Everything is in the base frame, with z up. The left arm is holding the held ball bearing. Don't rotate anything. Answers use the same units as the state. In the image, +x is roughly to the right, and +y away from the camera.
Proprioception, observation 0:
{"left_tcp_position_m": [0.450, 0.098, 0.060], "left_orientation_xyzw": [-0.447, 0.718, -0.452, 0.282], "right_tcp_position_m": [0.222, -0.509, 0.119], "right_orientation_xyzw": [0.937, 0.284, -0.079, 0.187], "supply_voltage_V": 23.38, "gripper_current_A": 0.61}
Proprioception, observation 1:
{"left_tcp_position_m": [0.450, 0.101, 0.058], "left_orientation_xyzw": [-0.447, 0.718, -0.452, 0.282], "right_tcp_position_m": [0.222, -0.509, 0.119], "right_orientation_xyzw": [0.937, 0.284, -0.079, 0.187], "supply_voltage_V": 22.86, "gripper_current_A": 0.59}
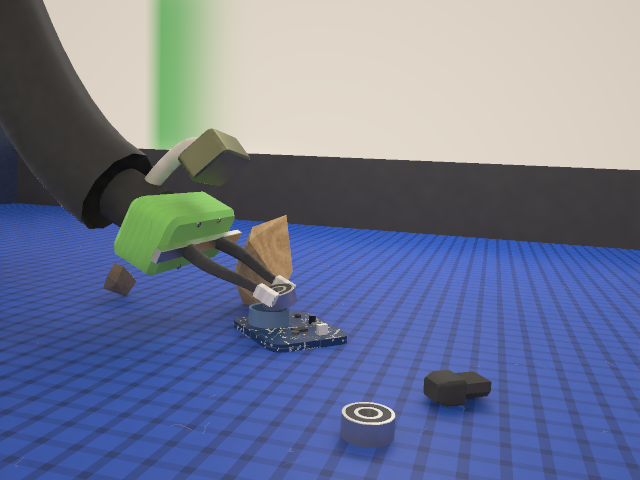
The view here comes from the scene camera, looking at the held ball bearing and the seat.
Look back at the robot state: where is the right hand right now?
[0.222, -0.509, 0.119]
